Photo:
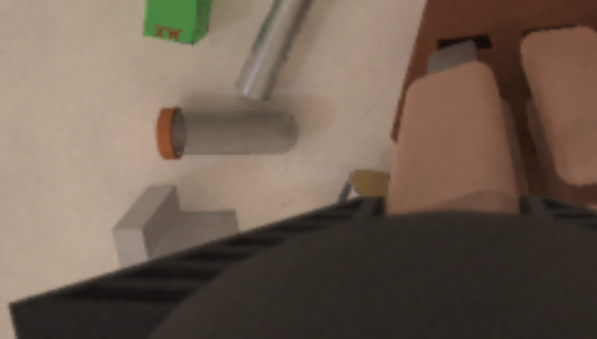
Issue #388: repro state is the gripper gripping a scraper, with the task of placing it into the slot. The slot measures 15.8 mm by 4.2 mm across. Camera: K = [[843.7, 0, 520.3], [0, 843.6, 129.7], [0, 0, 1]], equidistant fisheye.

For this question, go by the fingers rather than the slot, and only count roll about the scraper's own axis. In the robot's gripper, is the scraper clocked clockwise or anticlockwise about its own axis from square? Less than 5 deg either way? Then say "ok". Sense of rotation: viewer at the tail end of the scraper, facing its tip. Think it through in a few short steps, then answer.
Across its tip, its midline runs from [433, 53] to [472, 41]
Square in the fingers, that would run from [432, 47] to [473, 47]
So it's rolled about 18° anticlockwise
=> Anticlockwise
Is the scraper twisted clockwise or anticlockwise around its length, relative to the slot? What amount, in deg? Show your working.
Across its tip, its midline runs from [433, 53] to [472, 41]
Matched to the slot, that would run from [432, 49] to [472, 45]
So it's rolled about 11° anticlockwise
=> Anticlockwise, 11 deg
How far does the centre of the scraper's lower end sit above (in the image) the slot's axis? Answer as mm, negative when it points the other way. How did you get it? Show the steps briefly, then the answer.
Tip at [452, 47], slot at [465, 45]
Gap along the axis ≈ 0.2 mm
Pushed straight in, it lands at [452, 47]
Its miss has a component of 2.0 px toward the bottom of the picture
Scale that way ≈ 3.3 px/mm
Offset = 2.0 / 3.3 = 0.6 mm
=> -0.6
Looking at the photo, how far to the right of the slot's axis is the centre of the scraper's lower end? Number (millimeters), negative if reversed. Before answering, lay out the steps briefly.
Tip at [452, 47], slot at [465, 45]
Gap along the axis ≈ 0.2 mm
Pushed straight in, it lands at [452, 47]
Its miss has a component of 12.5 px to the left
Scale that way ≈ 3.39 px/mm
Offset = 12.5 / 3.39 = 3.7 mm
=> -3.7
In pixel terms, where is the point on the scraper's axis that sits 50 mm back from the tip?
[452, 94]
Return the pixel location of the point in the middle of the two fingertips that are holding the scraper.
[452, 216]
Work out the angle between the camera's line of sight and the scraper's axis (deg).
13 deg
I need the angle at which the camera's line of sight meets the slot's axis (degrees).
13 deg
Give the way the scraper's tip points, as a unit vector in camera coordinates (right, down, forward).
[-0.08, -0.32, 0.95]
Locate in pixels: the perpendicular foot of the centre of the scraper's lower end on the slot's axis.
[465, 45]
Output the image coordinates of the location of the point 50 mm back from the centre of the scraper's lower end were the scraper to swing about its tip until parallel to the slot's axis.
[452, 94]
